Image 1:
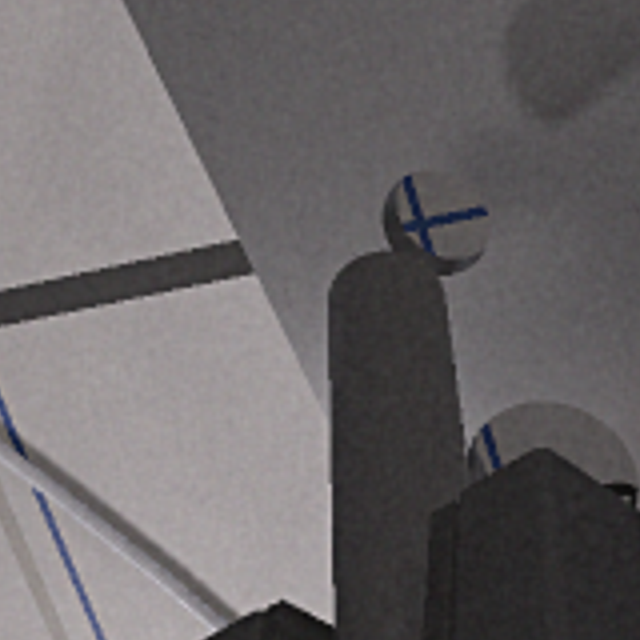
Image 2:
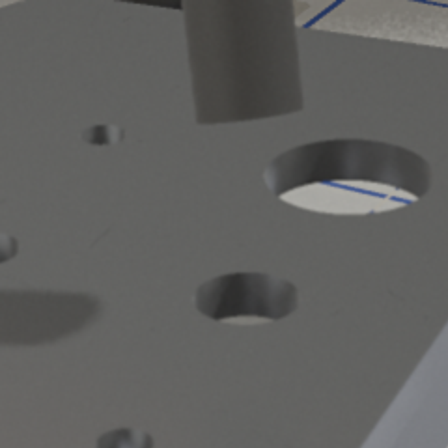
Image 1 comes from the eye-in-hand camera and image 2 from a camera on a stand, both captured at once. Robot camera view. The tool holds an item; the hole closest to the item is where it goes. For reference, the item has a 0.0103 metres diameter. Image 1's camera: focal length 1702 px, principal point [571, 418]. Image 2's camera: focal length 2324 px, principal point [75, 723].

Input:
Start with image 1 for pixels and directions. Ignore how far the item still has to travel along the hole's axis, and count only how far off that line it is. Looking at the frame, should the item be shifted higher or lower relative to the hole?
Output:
Higher
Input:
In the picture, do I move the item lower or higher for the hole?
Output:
Move it higher in the picture.
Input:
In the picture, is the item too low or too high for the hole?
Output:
It's too low in the picture.
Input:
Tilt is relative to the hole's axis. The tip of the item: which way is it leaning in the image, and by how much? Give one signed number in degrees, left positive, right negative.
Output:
18°
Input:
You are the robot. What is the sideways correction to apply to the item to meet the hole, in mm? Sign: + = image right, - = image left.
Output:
-1 mm
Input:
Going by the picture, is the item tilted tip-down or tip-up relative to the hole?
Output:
tip-up
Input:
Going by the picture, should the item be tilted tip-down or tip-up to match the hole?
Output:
tip-down
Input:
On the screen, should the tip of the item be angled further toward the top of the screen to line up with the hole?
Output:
No
